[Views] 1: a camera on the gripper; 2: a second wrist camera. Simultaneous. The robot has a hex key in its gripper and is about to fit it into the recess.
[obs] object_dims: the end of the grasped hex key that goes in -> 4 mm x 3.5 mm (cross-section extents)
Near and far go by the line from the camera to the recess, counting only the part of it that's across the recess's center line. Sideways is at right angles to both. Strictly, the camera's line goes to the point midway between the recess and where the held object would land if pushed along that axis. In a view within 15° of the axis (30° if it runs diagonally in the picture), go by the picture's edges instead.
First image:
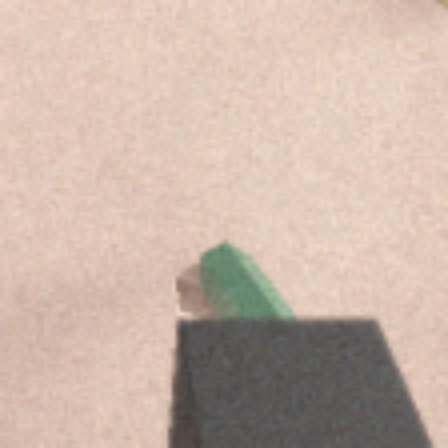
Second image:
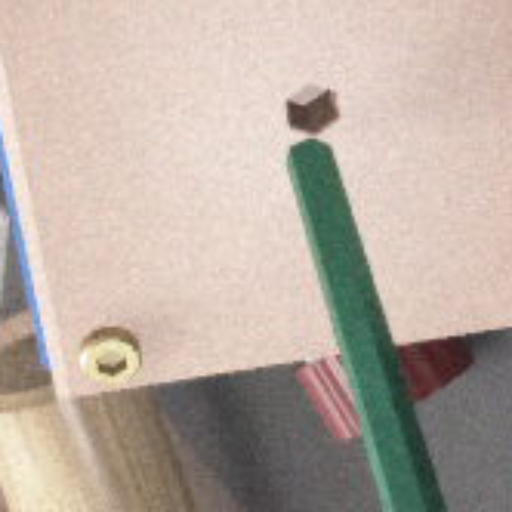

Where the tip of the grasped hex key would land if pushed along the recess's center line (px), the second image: (302, 139)
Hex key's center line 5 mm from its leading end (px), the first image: (239, 290)
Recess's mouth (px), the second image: (313, 110)
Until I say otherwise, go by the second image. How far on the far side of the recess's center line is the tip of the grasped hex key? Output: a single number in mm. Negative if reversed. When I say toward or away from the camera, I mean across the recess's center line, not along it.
2.3
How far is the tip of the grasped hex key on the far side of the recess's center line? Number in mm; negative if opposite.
2.3
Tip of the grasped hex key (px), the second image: (307, 152)
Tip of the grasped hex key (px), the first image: (225, 269)
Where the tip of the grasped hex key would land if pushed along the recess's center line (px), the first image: (219, 255)
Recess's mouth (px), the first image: (207, 292)
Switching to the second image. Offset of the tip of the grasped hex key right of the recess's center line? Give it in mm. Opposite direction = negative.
-1.8
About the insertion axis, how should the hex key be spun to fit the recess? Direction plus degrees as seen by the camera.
CCW 10°
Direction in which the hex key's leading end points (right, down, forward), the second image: [-0.06, -0.64, 0.76]
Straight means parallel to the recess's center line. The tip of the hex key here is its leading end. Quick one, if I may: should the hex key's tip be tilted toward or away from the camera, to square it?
Away
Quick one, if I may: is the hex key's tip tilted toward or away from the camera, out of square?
Toward
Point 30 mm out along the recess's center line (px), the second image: (415, 345)
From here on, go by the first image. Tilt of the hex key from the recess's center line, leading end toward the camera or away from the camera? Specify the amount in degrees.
Away, 15 degrees
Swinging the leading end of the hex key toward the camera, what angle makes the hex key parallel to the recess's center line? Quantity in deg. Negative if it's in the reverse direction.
15
